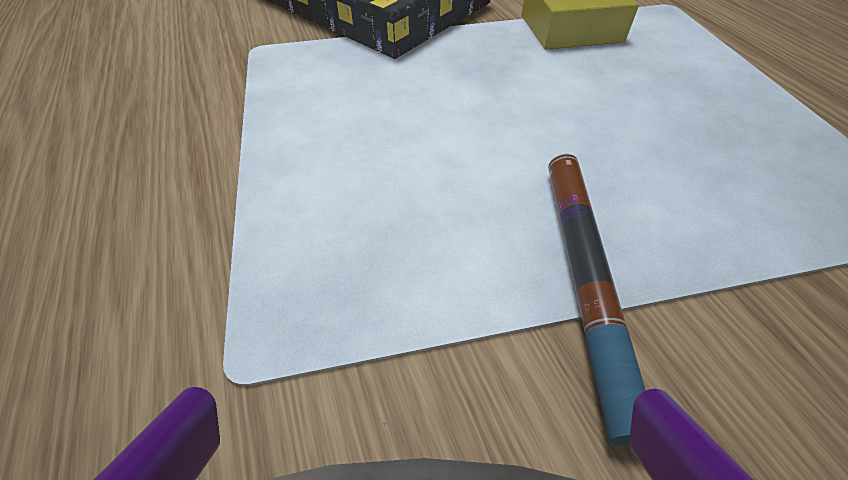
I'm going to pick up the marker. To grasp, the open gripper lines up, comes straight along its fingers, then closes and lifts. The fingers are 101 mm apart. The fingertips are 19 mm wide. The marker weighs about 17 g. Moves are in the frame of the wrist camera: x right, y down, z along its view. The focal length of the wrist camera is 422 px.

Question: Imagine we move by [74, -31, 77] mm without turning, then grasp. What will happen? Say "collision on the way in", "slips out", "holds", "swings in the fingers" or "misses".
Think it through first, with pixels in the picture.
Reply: Open fingertips: [478, 270] and [713, 271]
Their height above the table: 14 mm
Way in: clear.
The fingers overlap it by 14 mm from their tips.
Width at the pads: 14 mm
Once gripped, the pads press on it about 15° from head-on.
Weight: about 17 g
Center of mass: [590, 271]
The pads can hold that.
Answer: holds
